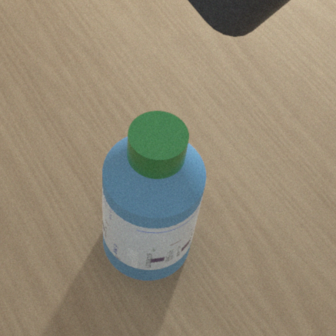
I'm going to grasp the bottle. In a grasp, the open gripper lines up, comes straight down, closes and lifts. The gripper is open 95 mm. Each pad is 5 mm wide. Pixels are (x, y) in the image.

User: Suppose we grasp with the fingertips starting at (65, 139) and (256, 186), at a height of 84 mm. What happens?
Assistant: It's held firmly, and lifts cleanly.
